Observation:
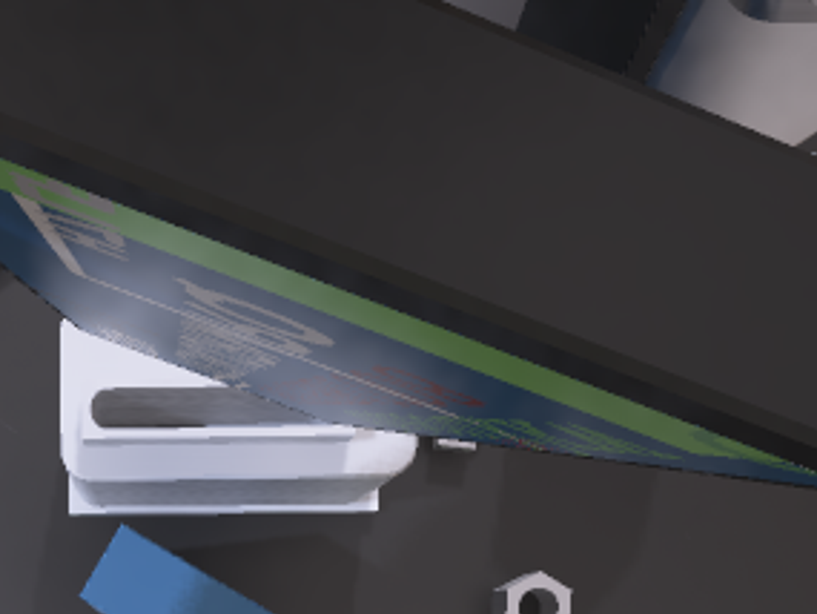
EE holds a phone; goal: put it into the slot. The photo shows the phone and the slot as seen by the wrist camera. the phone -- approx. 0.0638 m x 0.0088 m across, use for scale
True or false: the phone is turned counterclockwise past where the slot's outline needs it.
False

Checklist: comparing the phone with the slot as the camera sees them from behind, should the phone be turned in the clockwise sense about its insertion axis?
No

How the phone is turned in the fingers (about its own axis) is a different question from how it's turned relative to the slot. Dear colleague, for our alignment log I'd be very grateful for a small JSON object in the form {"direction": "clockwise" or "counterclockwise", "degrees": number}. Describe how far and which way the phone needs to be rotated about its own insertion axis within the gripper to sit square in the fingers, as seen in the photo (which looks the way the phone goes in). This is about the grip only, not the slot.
{"direction": "counterclockwise", "degrees": 19}

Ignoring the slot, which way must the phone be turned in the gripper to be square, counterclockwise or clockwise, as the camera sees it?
It must be turned counterclockwise in the gripper.

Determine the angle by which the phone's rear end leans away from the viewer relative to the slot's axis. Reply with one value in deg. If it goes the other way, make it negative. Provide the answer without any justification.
-18

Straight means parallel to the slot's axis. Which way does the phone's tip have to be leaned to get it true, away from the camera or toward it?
Toward
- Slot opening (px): (218, 407)
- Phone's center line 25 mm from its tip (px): (223, 348)
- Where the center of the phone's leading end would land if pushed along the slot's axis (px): (202, 407)
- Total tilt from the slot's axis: 18°
